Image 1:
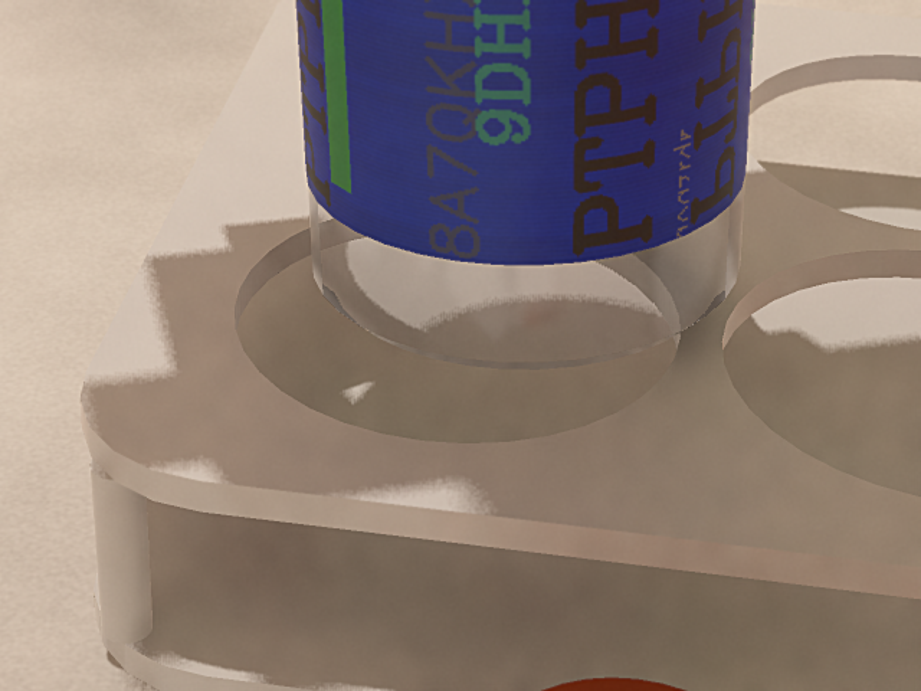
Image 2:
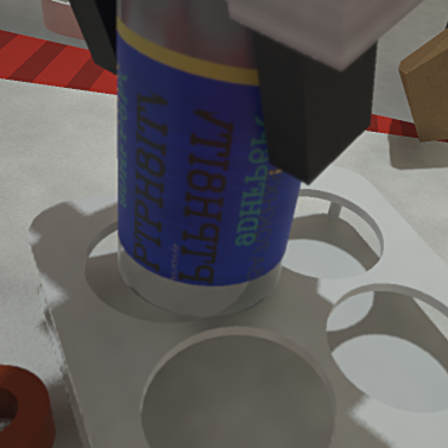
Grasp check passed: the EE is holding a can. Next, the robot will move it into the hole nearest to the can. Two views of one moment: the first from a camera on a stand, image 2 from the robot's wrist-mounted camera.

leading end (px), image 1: (525, 270)
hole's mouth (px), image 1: (457, 312)
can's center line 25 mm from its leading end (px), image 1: (524, 43)
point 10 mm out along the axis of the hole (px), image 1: (461, 226)
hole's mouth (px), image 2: (171, 261)
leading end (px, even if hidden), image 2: (201, 266)
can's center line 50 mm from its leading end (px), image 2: (221, 97)
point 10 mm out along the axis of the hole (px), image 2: (172, 234)
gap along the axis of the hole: 1.7 mm
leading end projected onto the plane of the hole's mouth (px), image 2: (201, 270)
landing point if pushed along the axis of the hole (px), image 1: (524, 285)

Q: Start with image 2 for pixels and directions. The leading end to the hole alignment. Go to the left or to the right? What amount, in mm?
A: left, 8.4 mm

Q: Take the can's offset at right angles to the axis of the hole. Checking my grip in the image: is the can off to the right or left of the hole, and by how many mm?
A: Right, 8.4 mm

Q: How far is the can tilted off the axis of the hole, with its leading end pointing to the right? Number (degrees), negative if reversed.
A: -1

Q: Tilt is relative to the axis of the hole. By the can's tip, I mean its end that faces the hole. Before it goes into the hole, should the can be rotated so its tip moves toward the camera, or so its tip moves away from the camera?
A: It should be rotated so its tip moves away from the camera.

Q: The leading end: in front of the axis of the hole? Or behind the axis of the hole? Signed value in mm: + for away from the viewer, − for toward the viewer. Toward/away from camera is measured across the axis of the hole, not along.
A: -3.0

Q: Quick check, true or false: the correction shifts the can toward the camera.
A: False

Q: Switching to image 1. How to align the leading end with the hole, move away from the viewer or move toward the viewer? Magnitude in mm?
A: toward, 5.9 mm

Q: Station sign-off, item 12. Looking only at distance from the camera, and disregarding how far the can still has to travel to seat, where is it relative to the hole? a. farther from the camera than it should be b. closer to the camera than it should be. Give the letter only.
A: a
